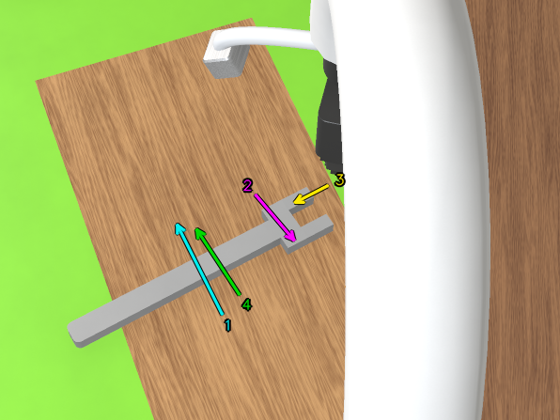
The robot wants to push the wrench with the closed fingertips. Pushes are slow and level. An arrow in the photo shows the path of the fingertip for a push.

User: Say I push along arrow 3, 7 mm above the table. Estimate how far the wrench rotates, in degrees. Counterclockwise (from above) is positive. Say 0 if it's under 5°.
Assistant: 0
